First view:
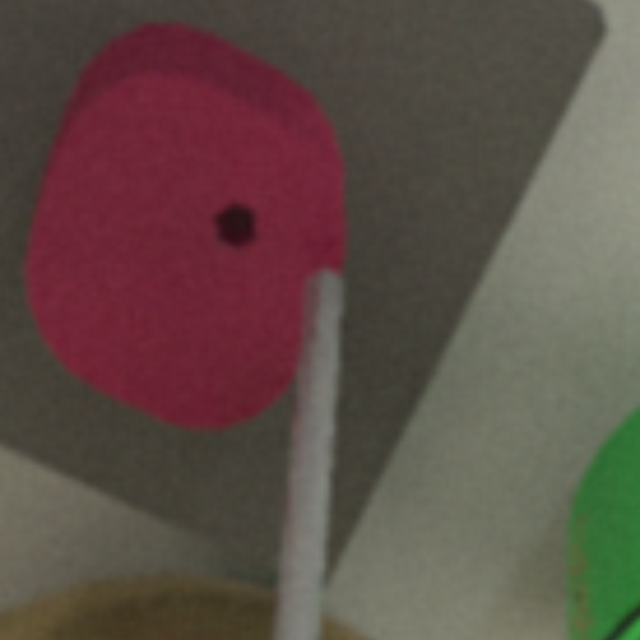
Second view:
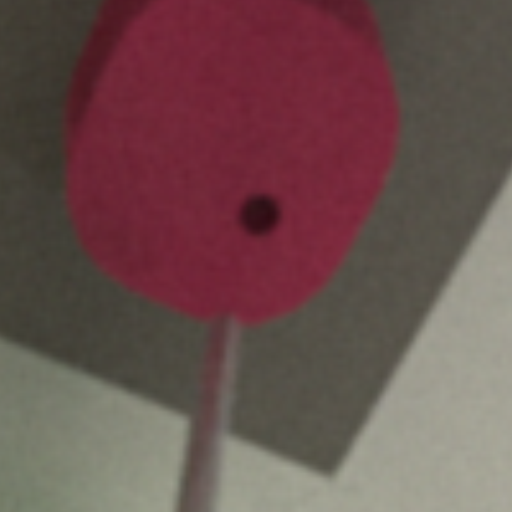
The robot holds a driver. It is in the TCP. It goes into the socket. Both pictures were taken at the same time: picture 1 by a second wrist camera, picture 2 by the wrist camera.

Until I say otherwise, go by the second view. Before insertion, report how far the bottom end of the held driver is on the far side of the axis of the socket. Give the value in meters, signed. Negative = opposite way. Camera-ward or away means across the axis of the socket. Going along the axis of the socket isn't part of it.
0.0063
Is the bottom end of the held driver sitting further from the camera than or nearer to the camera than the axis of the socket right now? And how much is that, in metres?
further, 0.0063 m
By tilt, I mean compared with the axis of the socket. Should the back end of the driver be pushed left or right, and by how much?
Right, 7°
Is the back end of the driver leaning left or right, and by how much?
Left, 7°
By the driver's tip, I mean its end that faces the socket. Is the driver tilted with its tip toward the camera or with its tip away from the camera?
It's tilted 4° with its tip away from the camera.
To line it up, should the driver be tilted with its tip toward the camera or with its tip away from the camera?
Tilt it 4° with its tip toward the camera.
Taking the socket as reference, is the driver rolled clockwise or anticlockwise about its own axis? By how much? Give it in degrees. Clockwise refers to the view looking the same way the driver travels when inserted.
Can't tell exactly from this view: probably between 22° clockwise and 7° anticlockwise. I'd look again from closer, or from another side.
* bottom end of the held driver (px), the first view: (323, 286)
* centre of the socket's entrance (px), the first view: (236, 227)
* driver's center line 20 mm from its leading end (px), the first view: (312, 435)
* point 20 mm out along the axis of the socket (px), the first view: (231, 334)
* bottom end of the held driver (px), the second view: (222, 329)
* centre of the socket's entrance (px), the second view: (259, 216)
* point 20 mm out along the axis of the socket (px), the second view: (280, 339)
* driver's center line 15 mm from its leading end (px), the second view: (210, 416)
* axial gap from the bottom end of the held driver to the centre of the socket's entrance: 0.0040 m
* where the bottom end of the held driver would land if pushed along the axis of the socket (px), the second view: (219, 306)
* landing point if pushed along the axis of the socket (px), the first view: (323, 266)
